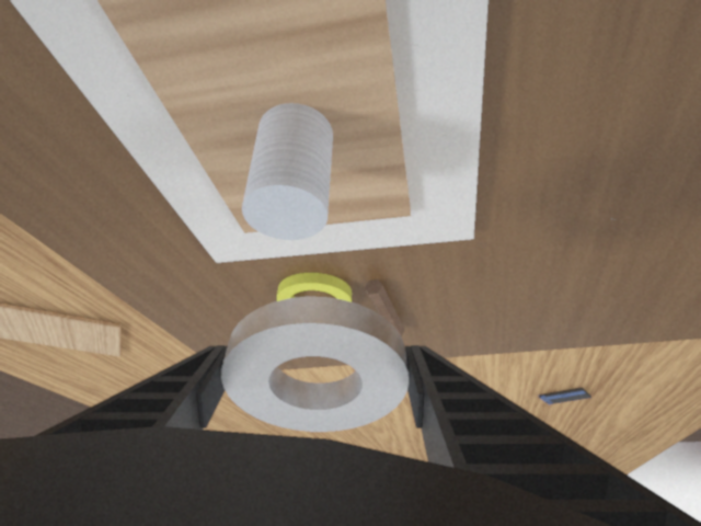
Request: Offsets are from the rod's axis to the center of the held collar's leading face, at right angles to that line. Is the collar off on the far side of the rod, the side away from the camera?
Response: Yes

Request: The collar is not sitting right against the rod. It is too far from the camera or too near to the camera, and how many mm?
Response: Too far from the camera, by 16.7 mm.

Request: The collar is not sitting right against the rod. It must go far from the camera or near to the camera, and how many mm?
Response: Near to the camera, by 16.7 mm.

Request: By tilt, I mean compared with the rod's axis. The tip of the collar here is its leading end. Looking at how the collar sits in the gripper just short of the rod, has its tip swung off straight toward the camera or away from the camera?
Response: Its tip has swung 15° away from the camera.

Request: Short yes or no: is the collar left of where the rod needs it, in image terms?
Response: No

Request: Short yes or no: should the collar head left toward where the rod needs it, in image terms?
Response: Yes
